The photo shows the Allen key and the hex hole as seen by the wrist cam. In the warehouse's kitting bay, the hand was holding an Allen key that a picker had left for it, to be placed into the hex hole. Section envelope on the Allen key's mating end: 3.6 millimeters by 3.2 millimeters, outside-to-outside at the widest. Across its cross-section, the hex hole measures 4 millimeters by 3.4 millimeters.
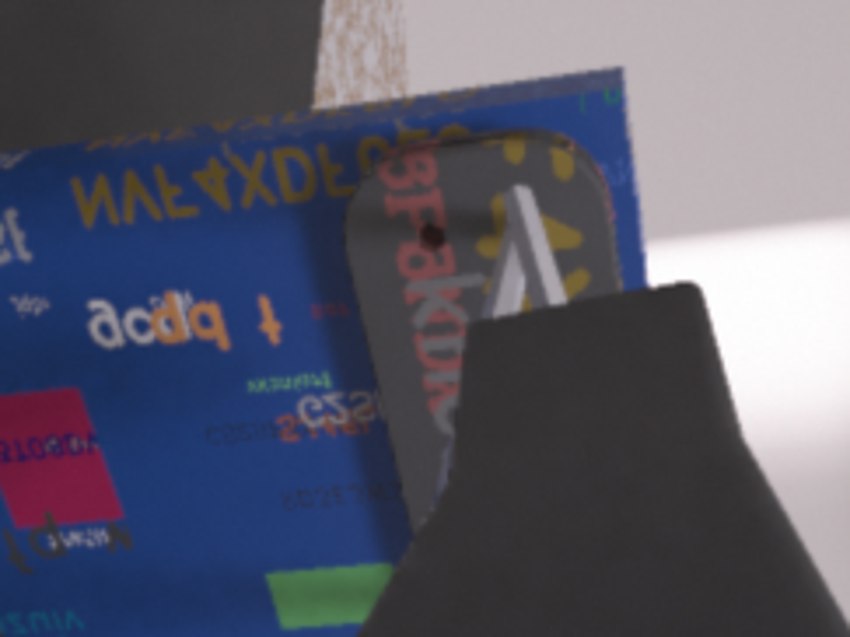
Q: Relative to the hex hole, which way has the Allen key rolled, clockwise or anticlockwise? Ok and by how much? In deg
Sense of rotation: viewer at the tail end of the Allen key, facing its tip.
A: Hard to tell from this view: somewhere between 12.0° clockwise and 17.0° anticlockwise. I'd look again from closer, or from another side.
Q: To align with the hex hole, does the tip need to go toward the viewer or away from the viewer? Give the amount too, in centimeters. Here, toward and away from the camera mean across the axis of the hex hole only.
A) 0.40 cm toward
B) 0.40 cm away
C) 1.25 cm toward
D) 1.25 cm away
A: D
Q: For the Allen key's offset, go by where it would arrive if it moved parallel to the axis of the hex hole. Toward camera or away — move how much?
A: 12.5 mm away from the camera.
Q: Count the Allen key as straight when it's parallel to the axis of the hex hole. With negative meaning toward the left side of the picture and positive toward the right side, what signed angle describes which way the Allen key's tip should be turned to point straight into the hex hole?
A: +11.9°
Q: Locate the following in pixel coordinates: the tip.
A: (517, 199)
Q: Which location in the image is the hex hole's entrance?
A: (431, 238)
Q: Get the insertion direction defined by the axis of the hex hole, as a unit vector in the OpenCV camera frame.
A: [0.08, -0.47, 0.88]
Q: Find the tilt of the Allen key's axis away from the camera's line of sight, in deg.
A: 23.4°
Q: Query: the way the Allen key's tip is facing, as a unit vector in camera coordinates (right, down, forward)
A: [-0.11, -0.52, 0.85]
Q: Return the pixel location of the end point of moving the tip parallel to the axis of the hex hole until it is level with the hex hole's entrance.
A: (526, 165)
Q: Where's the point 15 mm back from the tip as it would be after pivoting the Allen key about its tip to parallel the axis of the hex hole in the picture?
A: (504, 249)
